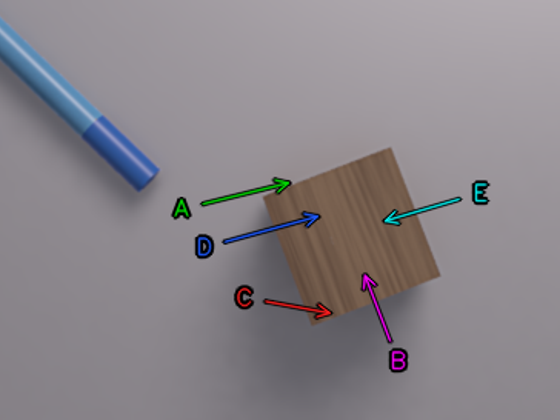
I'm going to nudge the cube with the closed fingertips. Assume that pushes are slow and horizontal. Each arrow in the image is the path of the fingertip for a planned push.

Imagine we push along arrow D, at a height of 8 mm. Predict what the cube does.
It slides, and turns clockwise by about 25° (seen from above).

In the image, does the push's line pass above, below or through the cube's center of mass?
Above it

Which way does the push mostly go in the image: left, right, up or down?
right

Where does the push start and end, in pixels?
From (224, 241) to (317, 216)
